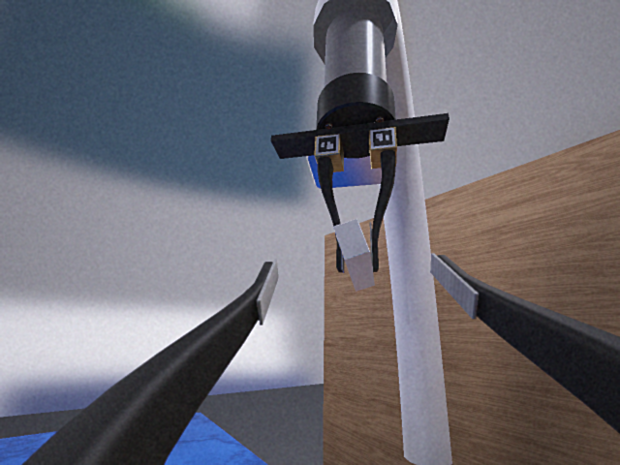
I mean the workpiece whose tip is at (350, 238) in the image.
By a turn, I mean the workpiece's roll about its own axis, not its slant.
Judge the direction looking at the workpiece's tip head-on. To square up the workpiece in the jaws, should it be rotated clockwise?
Yes
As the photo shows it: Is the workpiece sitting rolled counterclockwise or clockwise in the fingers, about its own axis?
Counterclockwise
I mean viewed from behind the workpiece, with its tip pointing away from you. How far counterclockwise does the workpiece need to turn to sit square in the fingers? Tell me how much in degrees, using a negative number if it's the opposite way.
18
